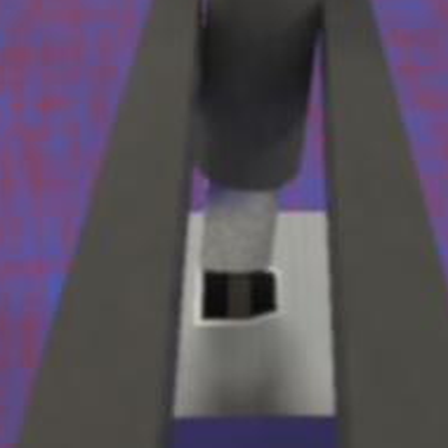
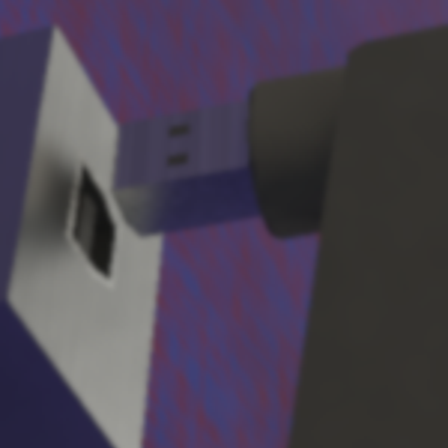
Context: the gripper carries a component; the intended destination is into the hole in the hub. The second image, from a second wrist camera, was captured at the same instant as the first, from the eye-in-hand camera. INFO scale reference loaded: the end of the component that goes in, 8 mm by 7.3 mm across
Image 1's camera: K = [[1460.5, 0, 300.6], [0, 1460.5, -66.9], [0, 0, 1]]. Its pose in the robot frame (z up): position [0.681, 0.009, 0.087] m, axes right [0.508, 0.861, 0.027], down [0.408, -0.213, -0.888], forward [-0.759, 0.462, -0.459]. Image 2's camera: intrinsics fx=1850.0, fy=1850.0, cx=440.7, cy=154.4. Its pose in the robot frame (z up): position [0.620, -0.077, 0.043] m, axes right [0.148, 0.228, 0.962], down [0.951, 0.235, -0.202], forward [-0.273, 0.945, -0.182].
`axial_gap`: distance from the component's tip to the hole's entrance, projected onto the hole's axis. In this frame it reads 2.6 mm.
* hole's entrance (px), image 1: [239, 292]
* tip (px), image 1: [235, 249]
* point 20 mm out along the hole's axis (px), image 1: [240, 130]
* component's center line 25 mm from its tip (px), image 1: [259, 38]
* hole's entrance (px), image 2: [95, 226]
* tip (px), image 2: [126, 186]
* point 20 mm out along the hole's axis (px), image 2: [320, 179]
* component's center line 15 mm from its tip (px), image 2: [297, 155]
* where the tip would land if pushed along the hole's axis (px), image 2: [97, 192]
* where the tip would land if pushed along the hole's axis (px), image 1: [235, 269]
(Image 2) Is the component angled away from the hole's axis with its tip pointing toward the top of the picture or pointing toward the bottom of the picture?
up
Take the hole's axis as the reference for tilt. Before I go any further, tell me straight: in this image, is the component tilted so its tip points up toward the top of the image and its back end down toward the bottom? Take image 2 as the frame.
Yes
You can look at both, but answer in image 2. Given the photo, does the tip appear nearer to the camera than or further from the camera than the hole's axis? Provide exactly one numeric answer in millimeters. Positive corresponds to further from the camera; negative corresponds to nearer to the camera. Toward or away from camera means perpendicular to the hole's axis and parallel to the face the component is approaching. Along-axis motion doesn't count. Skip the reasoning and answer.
+2.2
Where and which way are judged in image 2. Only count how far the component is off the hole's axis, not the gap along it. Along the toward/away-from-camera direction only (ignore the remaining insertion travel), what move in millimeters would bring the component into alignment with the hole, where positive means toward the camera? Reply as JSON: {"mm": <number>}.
{"mm": 2.2}
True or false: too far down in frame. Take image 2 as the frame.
False
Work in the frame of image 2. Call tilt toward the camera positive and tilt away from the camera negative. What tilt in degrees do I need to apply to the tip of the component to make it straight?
-5.2°
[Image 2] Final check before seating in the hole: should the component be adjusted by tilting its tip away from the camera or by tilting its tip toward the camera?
It should be adjusted by tilting its tip 5.2° away from the camera.
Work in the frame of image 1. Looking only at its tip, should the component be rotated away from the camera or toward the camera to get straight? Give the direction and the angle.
Away from the camera, 2.6°
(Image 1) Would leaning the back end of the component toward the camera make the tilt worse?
No
